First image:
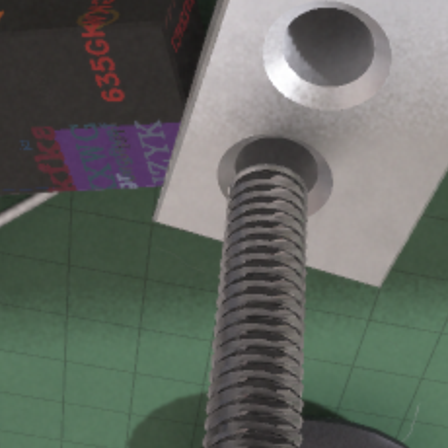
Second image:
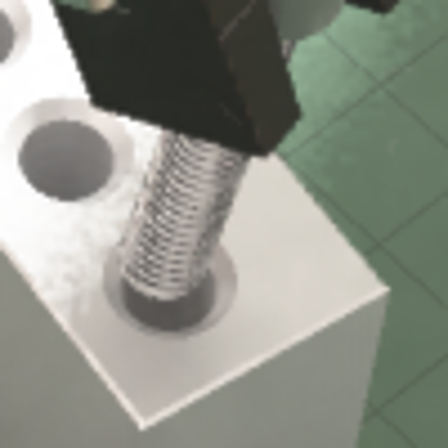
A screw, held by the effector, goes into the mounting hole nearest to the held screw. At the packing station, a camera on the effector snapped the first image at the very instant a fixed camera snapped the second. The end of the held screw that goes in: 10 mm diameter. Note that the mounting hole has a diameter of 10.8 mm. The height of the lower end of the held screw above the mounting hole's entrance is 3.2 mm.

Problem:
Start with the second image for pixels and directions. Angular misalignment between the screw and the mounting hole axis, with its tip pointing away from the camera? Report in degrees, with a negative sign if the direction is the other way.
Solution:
0
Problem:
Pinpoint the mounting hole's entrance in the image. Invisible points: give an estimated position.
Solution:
(169, 279)
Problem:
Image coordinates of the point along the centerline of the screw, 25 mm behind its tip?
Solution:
(206, 145)
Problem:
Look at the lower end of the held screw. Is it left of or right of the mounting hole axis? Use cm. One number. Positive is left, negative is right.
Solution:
0.12
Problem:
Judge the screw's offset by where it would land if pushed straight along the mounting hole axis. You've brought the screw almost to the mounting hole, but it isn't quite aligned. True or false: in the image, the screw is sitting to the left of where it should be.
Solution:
True
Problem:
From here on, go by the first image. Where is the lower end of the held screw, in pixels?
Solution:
(268, 189)
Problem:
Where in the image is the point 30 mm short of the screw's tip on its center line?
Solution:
(255, 400)
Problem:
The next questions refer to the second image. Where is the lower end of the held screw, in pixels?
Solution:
(160, 262)
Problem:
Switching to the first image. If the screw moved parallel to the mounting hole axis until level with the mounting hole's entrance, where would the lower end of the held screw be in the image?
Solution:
(270, 173)
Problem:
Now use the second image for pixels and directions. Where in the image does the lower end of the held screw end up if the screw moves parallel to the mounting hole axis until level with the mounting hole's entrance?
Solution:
(158, 277)
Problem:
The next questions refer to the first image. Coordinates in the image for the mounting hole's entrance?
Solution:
(275, 180)
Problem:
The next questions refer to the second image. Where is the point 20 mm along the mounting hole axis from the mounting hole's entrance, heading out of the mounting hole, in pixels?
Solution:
(183, 184)
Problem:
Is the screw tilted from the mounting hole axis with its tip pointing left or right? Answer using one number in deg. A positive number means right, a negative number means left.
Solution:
-7
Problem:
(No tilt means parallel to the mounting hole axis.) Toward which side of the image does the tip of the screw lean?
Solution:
Left
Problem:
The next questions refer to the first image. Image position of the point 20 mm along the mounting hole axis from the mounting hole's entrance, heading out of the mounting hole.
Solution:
(256, 294)
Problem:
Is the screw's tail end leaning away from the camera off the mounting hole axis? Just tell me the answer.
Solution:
Yes
